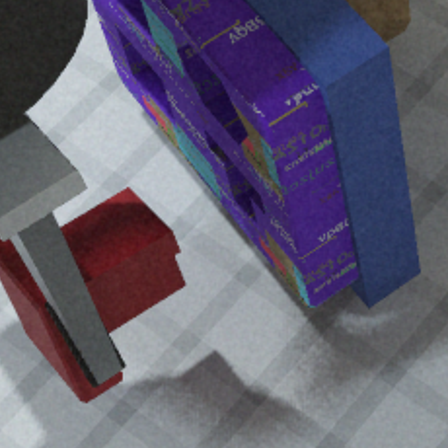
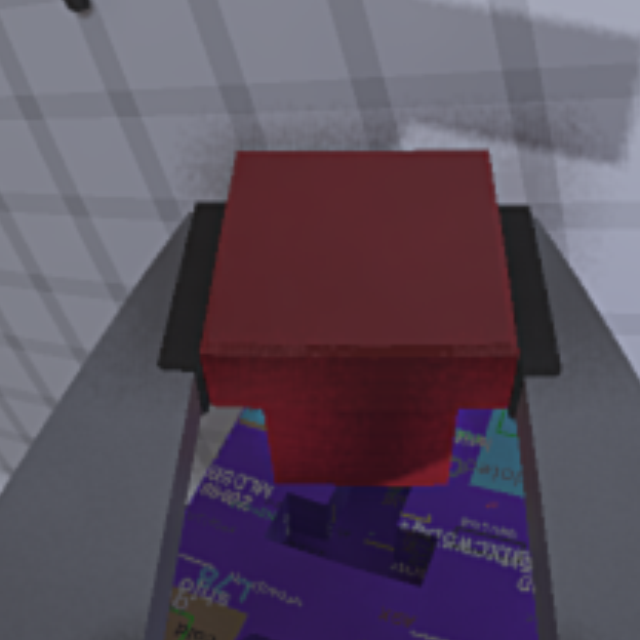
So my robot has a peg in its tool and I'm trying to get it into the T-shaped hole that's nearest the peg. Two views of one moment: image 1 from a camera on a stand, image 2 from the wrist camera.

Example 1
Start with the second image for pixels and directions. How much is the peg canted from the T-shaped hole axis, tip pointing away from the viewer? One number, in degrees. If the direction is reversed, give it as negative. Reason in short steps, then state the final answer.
If it were straight, the peg would be seen about 36° from end-on
It's seen about 33° from end-on
Its tail end leans 36 - 33 = 3° toward the viewer, so its tip points away from the viewer
Answer: 3
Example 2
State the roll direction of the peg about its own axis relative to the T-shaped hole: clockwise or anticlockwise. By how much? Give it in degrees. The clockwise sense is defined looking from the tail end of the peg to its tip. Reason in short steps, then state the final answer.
Across its tip, its midline runs from [281, 414] to [444, 415]
Matched to the T-shaped hole, that would run from [287, 393] to [440, 436]
So it's rolled about 18° anticlockwise
Answer: 18 degrees anticlockwise
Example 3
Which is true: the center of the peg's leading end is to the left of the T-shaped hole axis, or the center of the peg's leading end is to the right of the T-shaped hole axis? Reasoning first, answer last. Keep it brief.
Tip at [362, 415], T-shaped hole at [368, 498]
Gap along the axis ≈ 25.6 mm
Pushed straight in, it lands at [359, 496]
Its miss has a component of 9.0 px to the left
Scale that way ≈ 5.59 px/mm
Offset = 9.0 / 5.59 = 1.6 mm
Answer: Left
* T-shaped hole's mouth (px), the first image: [239, 188]
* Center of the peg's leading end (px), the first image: [164, 242]
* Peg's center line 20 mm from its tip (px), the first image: [100, 281]
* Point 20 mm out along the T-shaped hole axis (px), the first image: [178, 227]
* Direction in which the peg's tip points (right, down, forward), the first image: [0.79, -0.49, 0.36]
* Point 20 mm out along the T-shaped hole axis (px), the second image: [371, 437]
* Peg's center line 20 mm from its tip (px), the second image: [362, 340]
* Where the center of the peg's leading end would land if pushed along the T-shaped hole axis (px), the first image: [242, 192]
